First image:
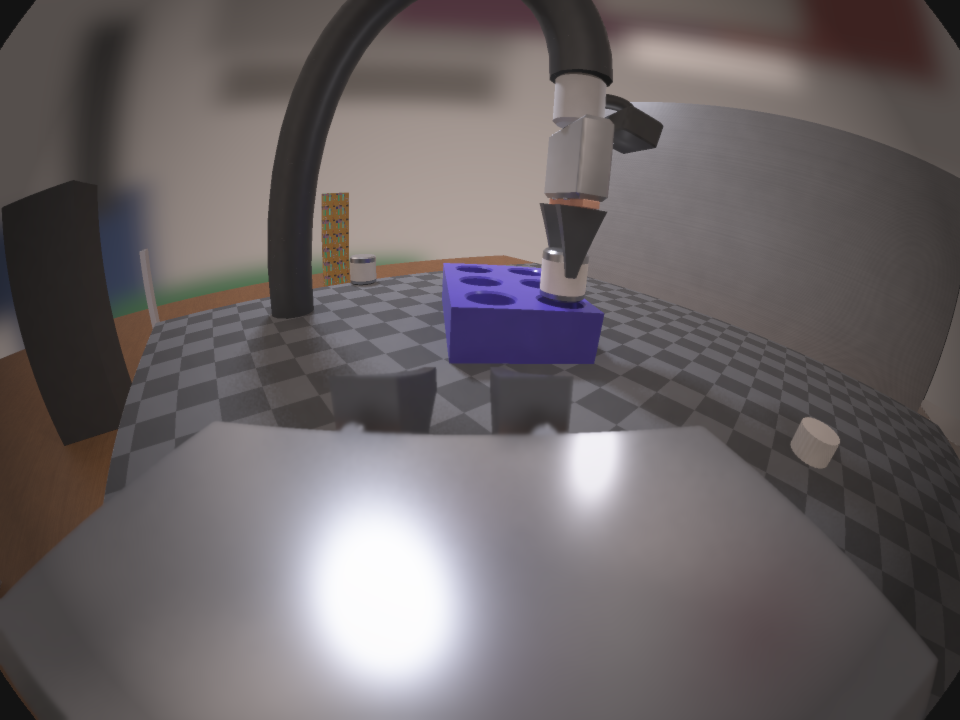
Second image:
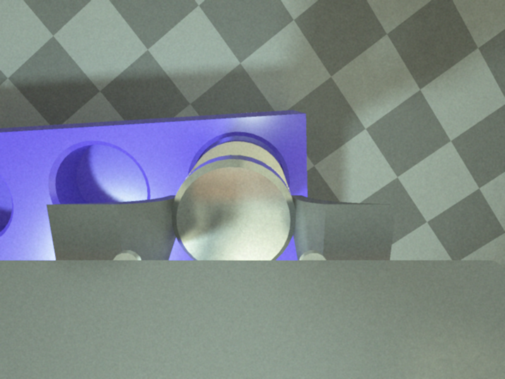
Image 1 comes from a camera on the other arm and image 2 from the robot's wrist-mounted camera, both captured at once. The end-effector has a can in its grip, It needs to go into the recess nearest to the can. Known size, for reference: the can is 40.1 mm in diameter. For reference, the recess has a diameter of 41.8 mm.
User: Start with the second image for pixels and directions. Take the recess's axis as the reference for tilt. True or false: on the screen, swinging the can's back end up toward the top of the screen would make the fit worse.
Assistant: False
